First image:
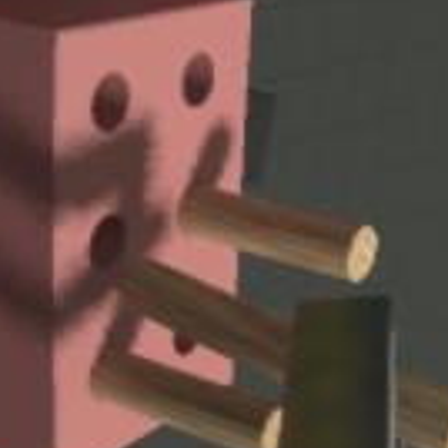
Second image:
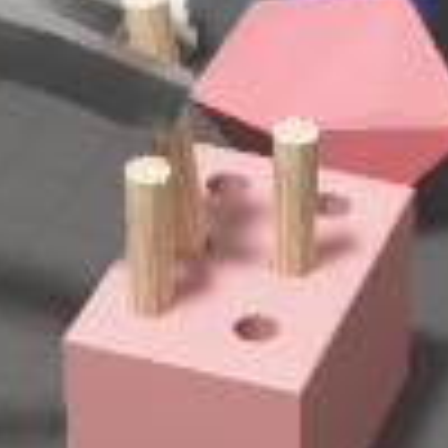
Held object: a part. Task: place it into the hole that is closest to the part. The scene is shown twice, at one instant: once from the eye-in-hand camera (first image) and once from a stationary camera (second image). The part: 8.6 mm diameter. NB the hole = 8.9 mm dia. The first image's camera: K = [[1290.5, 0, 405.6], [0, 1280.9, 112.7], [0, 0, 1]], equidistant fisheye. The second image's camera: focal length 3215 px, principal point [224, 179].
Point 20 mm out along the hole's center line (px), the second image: [189, 158]
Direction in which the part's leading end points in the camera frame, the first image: [-0.82, -0.26, 0.50]
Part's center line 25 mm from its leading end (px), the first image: [253, 337]
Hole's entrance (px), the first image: [108, 243]
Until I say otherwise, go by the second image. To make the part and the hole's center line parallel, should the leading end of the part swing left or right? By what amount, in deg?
7 degrees left
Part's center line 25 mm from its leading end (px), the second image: [171, 146]
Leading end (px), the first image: [127, 277]
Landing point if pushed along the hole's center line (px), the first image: [115, 273]
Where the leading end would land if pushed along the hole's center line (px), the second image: [189, 259]
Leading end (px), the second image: [189, 249]
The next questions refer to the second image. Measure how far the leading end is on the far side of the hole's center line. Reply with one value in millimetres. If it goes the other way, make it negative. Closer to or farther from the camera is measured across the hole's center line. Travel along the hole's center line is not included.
-5.7
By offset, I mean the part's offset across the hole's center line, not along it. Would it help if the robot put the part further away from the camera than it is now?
Yes
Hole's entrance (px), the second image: [190, 242]
